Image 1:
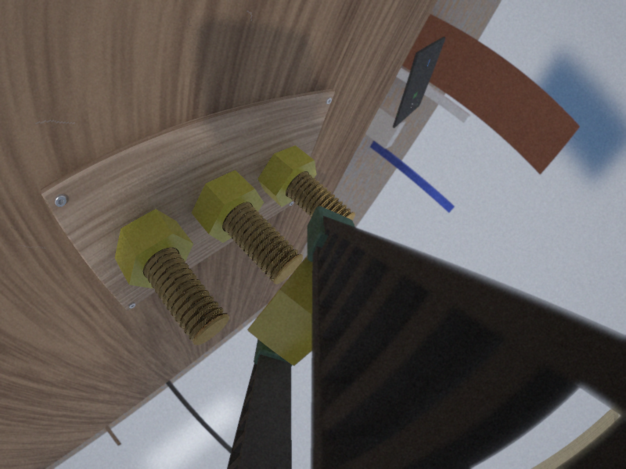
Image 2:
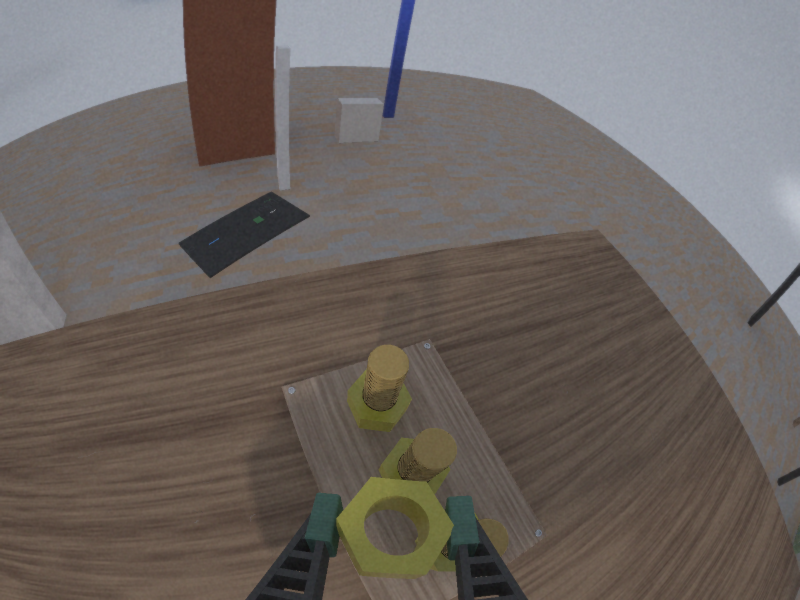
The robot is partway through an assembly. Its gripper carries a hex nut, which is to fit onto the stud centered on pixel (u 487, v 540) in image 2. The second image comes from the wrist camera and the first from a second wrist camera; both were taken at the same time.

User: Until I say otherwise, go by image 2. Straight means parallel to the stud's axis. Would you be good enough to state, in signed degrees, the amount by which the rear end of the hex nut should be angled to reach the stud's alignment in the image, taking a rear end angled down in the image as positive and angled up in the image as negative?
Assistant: +11.5°

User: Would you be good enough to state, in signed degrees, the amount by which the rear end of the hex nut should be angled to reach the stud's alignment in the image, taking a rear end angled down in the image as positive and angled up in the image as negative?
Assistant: +11.5°

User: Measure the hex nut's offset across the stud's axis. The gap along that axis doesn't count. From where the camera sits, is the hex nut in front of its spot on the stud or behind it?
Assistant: in front
